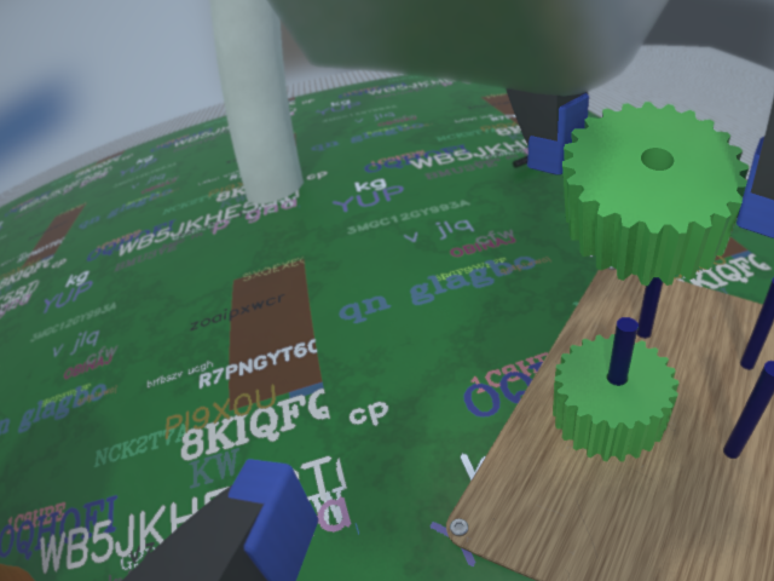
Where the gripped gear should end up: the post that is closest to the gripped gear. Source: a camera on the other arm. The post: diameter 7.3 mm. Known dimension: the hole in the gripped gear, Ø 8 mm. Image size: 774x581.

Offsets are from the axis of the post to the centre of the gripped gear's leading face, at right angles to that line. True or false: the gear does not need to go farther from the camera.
False
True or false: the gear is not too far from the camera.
True
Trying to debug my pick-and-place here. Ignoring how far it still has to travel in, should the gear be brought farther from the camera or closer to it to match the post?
Farther
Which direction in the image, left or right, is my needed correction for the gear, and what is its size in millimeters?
Left, 0.8 mm
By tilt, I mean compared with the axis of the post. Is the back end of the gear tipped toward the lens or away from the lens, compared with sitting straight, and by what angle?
Toward the lens, 21°
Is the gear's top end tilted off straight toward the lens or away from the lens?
Toward the lens, 21 degrees.
